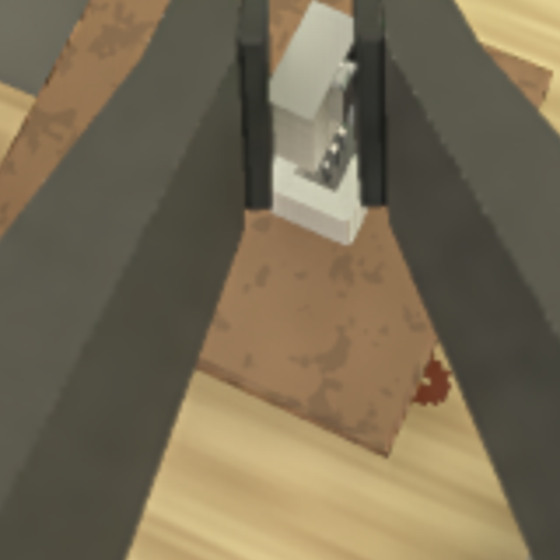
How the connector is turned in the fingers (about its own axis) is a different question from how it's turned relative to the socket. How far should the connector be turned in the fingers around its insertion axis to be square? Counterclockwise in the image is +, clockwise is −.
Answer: 28°

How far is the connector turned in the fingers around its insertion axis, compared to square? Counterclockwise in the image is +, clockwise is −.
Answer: -28°

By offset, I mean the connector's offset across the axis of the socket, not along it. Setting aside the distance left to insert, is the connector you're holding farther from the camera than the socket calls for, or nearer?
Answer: Nearer

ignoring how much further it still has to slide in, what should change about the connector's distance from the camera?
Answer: make it farther

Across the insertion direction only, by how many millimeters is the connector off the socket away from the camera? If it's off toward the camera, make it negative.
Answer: -1 mm

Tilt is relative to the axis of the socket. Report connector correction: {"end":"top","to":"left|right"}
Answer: {"end":"top","to":"left"}

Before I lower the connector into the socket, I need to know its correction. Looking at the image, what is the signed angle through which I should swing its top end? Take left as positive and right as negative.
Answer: 2°

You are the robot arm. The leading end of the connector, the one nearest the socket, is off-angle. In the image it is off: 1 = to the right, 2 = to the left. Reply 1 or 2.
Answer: 2

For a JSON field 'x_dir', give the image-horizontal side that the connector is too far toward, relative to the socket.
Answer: left

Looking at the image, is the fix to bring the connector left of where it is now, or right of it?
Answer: The fix is to bring it right.

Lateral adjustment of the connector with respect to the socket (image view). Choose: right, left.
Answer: Right
